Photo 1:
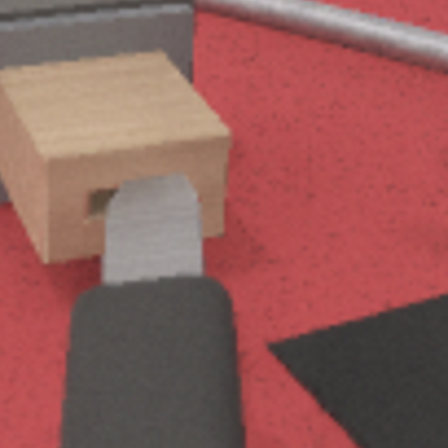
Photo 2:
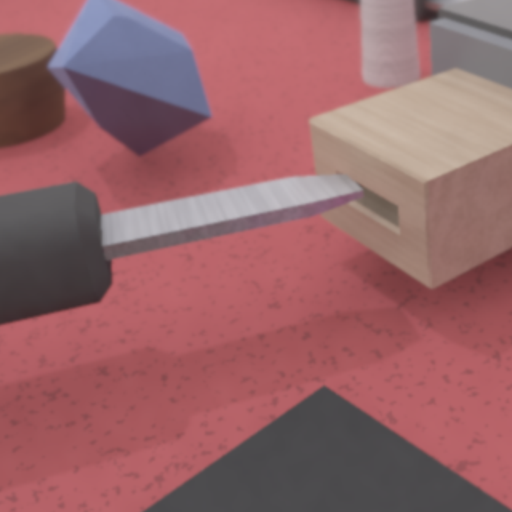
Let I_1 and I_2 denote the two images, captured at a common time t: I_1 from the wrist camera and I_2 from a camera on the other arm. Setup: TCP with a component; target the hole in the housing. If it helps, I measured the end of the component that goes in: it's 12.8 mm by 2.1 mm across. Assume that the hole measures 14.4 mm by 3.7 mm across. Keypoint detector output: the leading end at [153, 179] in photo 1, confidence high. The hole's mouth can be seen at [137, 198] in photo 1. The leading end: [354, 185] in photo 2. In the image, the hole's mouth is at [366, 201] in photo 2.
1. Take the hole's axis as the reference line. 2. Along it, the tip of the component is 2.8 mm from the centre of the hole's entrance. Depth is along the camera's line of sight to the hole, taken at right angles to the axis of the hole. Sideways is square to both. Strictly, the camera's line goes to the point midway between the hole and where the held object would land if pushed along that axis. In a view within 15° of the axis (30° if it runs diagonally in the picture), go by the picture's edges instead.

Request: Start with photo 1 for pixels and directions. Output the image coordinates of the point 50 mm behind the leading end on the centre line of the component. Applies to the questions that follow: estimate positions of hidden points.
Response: [153, 390]

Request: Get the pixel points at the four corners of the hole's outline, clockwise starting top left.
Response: [90, 194], [184, 181], [183, 203], [90, 216]

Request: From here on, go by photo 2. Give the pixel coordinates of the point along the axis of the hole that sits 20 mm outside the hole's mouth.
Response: [251, 251]

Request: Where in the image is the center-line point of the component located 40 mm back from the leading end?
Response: [63, 245]

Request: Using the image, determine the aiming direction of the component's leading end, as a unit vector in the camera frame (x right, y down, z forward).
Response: [0.93, -0.22, 0.30]

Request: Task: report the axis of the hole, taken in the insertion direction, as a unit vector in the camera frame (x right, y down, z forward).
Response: [0.76, -0.37, 0.54]

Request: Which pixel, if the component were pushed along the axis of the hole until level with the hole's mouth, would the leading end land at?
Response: [370, 178]

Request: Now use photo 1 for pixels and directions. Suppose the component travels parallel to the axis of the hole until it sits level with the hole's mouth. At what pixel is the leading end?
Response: [147, 170]

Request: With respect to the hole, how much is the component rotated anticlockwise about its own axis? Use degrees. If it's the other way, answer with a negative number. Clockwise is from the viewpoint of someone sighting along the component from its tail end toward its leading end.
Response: 9.8

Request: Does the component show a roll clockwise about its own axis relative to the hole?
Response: No

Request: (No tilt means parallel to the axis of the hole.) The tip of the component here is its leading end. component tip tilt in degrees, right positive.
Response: 15.9

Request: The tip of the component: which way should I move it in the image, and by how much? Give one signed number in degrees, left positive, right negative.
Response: 15.9°

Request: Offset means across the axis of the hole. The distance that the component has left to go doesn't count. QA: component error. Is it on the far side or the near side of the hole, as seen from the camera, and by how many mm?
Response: Near side, 3.1 mm

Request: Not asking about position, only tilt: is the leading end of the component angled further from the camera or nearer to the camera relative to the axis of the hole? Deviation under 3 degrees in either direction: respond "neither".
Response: Further

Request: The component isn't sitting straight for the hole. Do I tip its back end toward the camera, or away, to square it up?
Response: Away
